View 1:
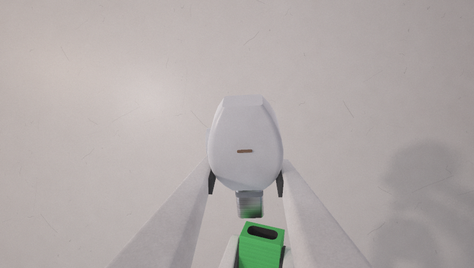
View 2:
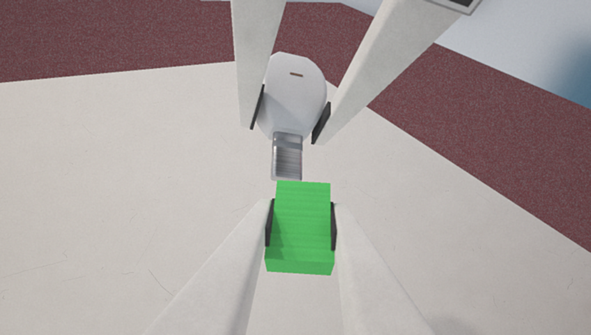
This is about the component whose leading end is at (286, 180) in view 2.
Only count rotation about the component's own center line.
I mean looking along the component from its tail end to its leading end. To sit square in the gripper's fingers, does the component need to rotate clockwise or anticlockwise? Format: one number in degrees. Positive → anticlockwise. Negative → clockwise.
0
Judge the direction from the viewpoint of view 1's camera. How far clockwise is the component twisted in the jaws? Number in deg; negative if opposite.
0
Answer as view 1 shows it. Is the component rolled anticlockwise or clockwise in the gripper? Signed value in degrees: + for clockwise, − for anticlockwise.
0
